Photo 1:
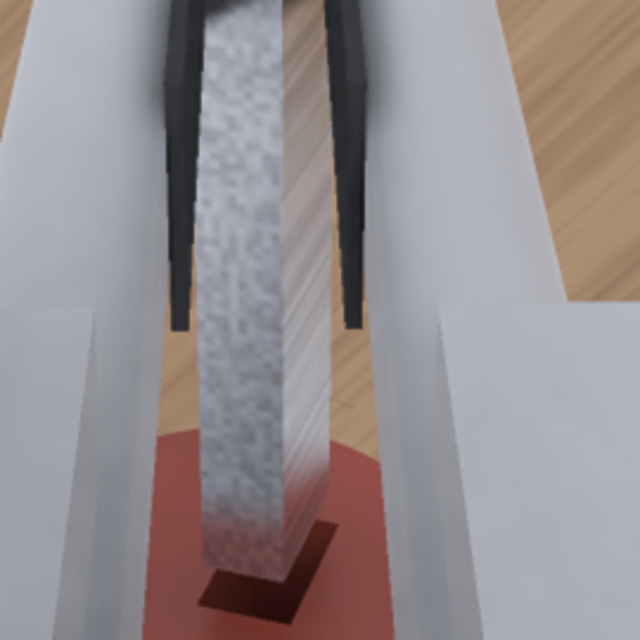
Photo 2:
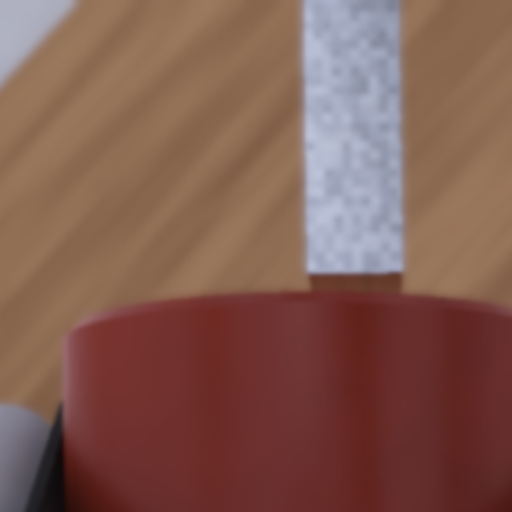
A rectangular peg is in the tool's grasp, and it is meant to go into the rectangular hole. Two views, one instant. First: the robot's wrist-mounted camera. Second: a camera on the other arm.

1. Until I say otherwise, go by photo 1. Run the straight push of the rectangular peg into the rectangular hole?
Yes. It's lined up and straight, so push it straight in.
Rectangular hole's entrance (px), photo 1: (269, 563)
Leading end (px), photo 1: (267, 527)
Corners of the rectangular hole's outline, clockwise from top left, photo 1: (250, 506), (339, 524), (290, 625), (196, 605)
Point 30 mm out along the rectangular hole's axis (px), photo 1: (268, 186)
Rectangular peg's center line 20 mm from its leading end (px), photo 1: (266, 280)
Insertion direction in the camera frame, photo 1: [-0.02, 0.91, 0.42]
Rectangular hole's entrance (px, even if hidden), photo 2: (361, 330)
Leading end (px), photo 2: (356, 287)
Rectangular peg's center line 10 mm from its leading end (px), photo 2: (354, 128)
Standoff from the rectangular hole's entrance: 2.7 mm
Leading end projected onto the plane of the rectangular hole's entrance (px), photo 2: (357, 331)
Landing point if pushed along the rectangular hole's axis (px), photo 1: (267, 559)
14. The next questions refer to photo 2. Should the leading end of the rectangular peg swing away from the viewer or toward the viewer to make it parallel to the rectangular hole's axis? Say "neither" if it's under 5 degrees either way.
neither
